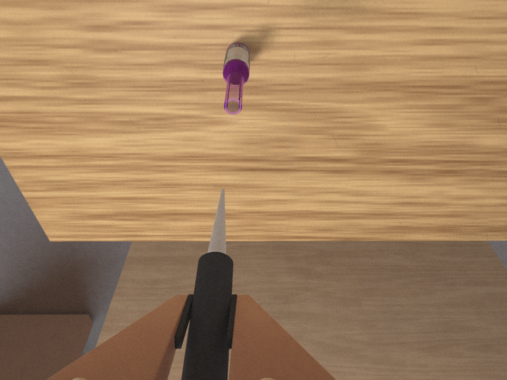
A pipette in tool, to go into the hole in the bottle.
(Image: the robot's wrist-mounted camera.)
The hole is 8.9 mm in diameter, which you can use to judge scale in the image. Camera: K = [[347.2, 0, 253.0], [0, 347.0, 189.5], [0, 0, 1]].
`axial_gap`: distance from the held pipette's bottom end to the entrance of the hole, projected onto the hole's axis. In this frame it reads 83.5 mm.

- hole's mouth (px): (232, 106)
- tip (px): (223, 189)
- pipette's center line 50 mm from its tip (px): (214, 277)
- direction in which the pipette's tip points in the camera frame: [0.00, -0.65, 0.76]
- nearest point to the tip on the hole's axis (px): (225, 188)
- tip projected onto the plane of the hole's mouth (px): (231, 107)
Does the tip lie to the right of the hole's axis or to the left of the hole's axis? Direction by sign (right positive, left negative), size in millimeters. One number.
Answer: -1.0
